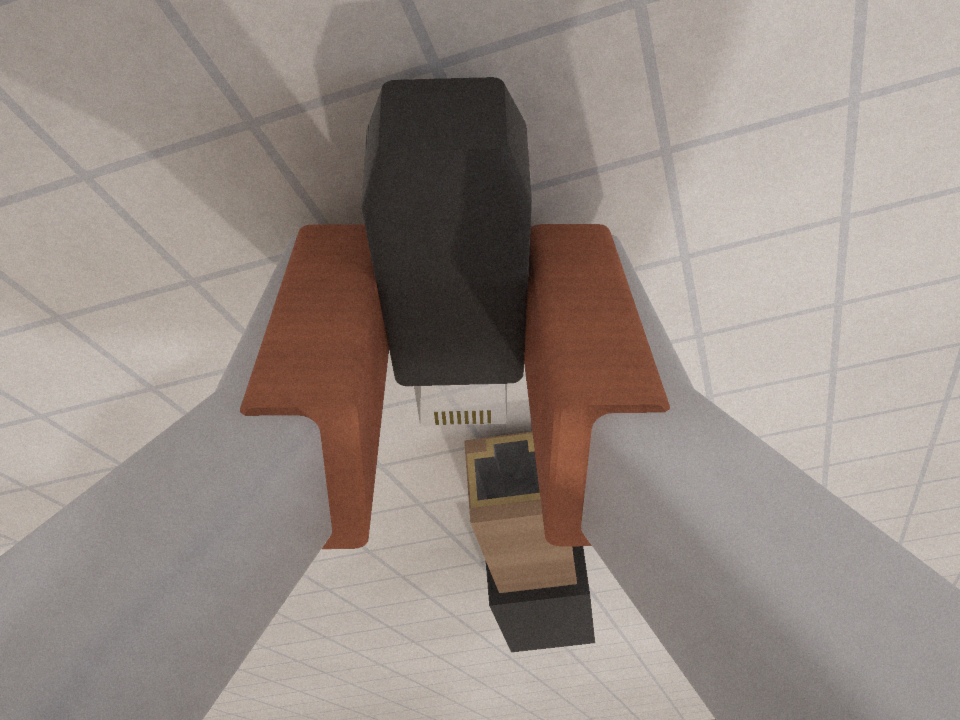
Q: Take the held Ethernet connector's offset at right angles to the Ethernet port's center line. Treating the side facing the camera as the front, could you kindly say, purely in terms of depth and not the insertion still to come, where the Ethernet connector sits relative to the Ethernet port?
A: Behind it
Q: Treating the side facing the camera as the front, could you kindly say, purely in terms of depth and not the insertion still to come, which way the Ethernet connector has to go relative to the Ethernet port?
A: Toward the front
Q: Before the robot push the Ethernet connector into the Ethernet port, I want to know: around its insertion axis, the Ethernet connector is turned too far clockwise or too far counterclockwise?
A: Too far clockwise
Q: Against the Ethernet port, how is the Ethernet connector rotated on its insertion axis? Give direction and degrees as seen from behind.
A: Clockwise 3.1°
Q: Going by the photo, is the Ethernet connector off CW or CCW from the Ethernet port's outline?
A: It's off 3.1° CW.
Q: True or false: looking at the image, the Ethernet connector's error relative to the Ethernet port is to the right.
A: False
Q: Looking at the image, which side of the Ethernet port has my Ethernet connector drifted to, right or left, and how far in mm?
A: Left, 4.2 mm
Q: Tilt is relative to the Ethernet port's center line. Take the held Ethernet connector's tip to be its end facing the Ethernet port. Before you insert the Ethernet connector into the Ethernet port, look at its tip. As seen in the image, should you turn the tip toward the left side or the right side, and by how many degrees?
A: The right side, 7.0 degrees
